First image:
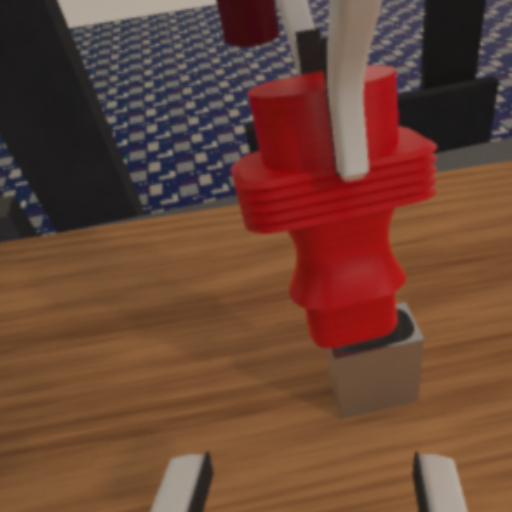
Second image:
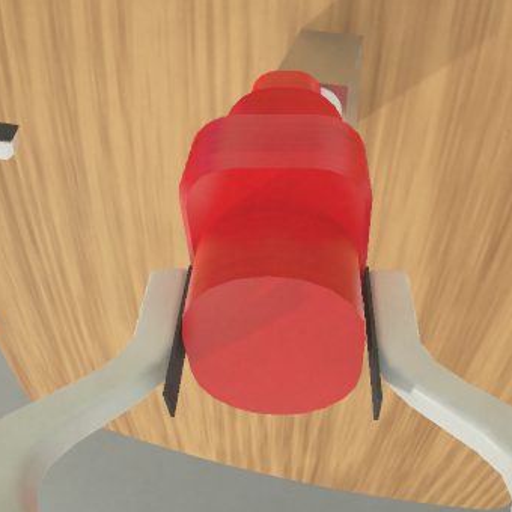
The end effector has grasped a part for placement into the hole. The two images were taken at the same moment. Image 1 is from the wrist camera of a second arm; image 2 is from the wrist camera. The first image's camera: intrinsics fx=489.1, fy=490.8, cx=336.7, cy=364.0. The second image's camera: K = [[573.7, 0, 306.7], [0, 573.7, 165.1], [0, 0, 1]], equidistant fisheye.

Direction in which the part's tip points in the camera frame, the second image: [0.00, -0.57, 0.82]
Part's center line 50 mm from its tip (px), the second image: x=280, y=240

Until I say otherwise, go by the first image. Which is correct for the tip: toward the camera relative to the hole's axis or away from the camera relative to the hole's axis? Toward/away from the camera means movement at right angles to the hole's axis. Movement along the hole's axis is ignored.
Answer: Toward

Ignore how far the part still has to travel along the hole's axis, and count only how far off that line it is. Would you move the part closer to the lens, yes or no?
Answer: No
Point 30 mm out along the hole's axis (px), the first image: x=370, y=266
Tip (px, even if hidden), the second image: x=287, y=119
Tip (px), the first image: x=352, y=328
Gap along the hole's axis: 7.5 mm
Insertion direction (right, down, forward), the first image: [0.07, 0.65, 0.76]
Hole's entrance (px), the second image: x=308, y=134
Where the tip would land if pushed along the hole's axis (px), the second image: x=293, y=107

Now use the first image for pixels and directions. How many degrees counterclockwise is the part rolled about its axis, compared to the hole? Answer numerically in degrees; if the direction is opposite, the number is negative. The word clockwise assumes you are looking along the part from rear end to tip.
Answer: 1.4

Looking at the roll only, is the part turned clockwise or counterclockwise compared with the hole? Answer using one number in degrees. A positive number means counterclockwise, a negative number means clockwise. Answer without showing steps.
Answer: 1.4
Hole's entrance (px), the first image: x=371, y=329
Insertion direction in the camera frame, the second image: [0.20, -0.56, 0.81]
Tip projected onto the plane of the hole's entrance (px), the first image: x=353, y=342

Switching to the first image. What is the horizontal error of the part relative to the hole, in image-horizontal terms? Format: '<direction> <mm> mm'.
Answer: left 7.2 mm
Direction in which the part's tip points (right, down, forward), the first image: [0.12, 0.78, 0.61]
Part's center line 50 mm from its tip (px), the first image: x=335, y=192

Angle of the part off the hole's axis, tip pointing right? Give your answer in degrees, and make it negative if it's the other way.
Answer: 3.1

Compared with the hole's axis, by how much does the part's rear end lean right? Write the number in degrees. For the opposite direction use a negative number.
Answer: -3.1

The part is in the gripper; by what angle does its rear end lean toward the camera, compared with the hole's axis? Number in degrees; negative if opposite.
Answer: -11.0

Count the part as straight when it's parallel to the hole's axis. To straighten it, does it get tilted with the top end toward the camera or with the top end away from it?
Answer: Top toward

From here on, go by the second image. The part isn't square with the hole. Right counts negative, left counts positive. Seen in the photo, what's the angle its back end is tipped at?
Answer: -10.7°

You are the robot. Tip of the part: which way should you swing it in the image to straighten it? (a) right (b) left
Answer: a
